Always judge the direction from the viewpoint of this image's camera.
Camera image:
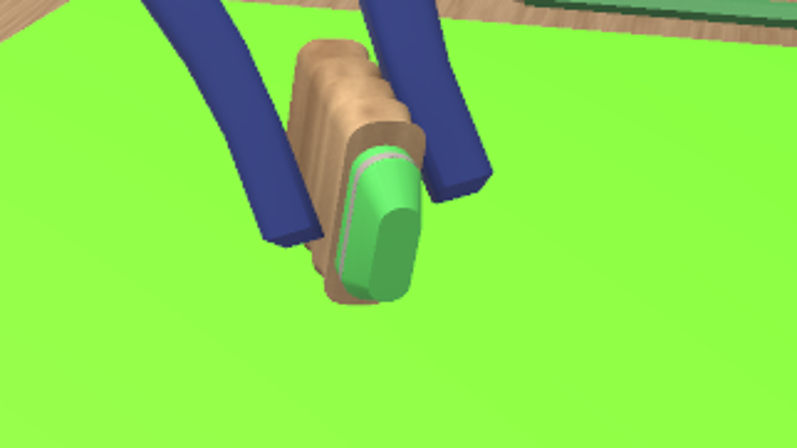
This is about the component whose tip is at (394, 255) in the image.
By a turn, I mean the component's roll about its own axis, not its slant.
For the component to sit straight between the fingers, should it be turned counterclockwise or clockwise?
Counterclockwise
